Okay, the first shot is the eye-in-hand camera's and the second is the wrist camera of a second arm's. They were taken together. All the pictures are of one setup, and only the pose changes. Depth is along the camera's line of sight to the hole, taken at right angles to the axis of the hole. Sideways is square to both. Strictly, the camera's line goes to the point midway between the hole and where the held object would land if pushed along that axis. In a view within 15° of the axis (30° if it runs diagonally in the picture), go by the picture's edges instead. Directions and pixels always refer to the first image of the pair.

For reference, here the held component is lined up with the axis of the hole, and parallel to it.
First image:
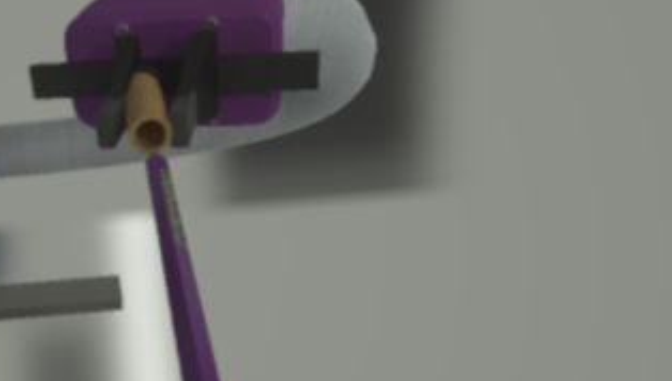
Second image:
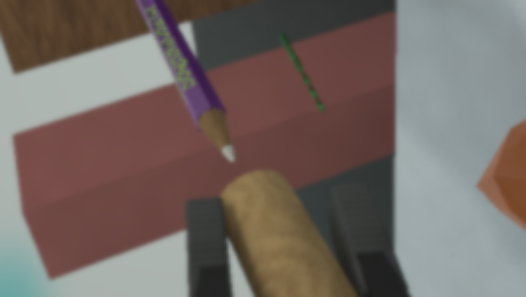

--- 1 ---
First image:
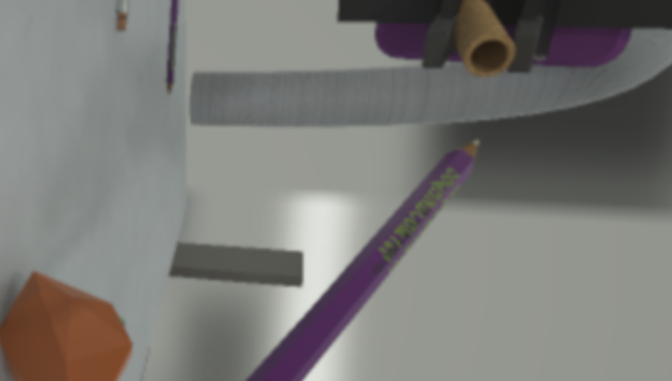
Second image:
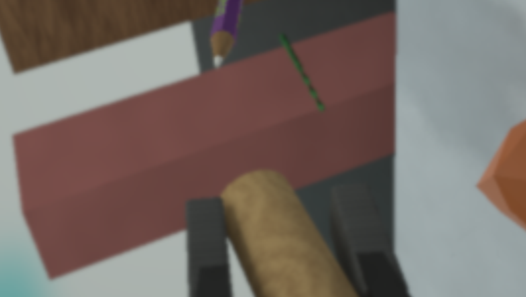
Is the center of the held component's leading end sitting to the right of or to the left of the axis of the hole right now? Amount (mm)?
11.0 mm left
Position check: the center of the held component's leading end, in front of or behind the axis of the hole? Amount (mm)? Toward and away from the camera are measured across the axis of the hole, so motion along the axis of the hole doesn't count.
0.5 mm behind
